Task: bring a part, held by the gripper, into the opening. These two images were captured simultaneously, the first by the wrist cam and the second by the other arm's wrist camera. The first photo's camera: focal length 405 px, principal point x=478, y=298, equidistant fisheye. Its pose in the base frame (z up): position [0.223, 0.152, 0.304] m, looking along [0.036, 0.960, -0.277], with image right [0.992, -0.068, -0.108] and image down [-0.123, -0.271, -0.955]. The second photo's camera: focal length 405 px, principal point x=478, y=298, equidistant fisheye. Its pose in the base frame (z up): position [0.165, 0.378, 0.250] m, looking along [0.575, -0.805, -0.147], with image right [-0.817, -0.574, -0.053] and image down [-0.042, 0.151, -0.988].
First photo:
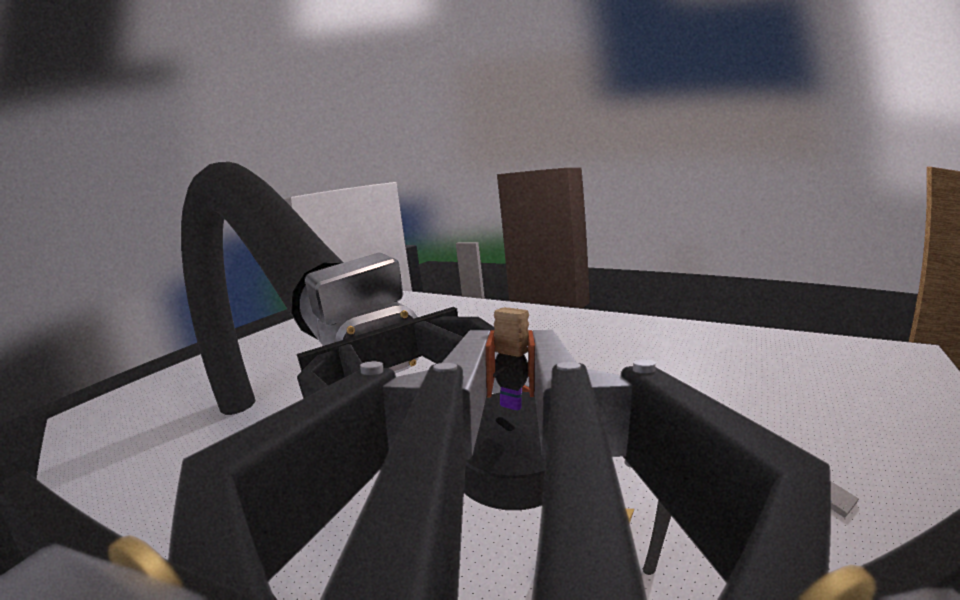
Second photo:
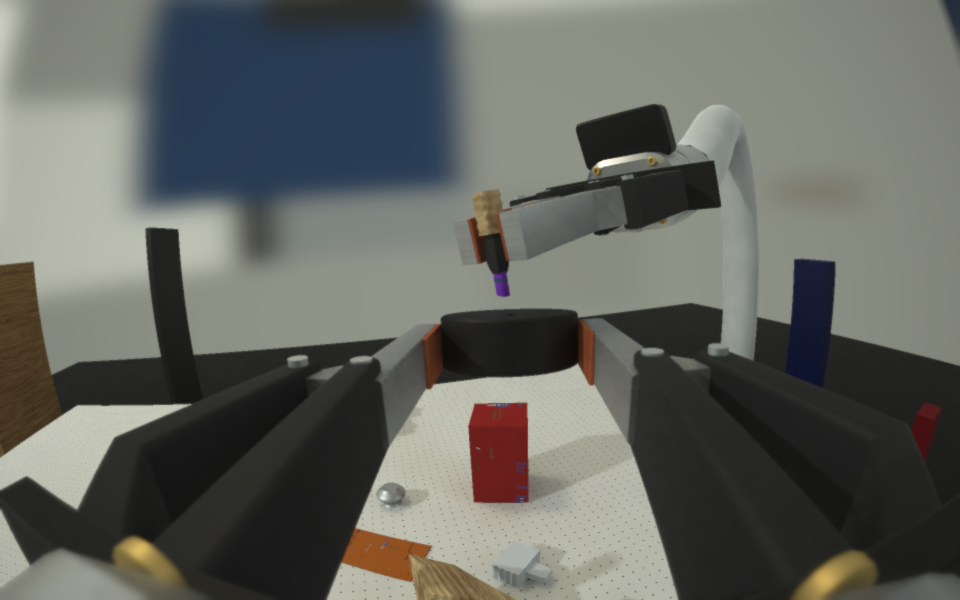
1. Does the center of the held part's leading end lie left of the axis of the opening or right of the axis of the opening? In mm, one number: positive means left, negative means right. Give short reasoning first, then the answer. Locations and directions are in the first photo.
Tip at x=510, y=406, opening at x=504, y=423
Gap along the axis ≈ 6.2 mm
Pushed straight in, it lands at x=510, y=420
Its miss has a component of 6.0 px right
Scale that way ≈ 2.91 px/mm
Offset = 6.0 / 2.91 = 2.1 mm
So: -2.1
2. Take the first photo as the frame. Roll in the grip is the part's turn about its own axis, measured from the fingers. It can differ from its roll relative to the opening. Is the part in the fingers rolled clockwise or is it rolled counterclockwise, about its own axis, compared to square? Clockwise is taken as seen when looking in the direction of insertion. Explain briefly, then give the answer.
Across its tip, its midline runs from x=500, y=404 to x=520, y=409
Square in the fingers, that would run from x=499, y=406 to x=522, y=407
So it's rolled about 29° clockwise
So: clockwise
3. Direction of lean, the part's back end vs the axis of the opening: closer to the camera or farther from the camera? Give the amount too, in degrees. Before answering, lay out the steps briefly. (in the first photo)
If it were straight, the part would be seen about 53° from end-on
It's seen about 63° from end-on
Its back end leans 63 - 53 = 10° farther from the camera, so its tip points closer to the camera
So: 10° farther
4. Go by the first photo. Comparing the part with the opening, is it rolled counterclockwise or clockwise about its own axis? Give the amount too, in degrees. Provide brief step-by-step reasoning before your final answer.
Across its tip, its midline runs from x=500, y=404 to x=520, y=409
Matched to the opening, that would run from x=503, y=402 to x=517, y=411
So it's rolled about 22° counterclockwise
So: 22° counterclockwise
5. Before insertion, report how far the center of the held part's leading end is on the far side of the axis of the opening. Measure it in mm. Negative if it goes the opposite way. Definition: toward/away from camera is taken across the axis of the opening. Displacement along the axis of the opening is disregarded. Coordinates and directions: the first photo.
1.5
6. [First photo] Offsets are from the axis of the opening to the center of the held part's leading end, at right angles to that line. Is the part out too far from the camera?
Yes
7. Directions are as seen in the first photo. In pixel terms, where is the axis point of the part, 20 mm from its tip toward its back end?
x=511, y=351
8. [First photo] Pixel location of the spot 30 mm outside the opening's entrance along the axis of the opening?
x=503, y=347
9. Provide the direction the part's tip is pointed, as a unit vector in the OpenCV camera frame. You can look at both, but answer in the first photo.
[0.02, 0.98, 0.20]
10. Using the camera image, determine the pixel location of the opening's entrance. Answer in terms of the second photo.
x=511, y=314
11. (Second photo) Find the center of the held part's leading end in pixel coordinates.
x=503, y=295
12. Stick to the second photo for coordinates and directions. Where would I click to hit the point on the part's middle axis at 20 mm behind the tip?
x=492, y=234
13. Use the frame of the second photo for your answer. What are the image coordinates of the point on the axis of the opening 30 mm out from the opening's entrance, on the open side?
x=508, y=221
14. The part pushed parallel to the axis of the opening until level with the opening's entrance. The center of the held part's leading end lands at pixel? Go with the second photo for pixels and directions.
x=504, y=314
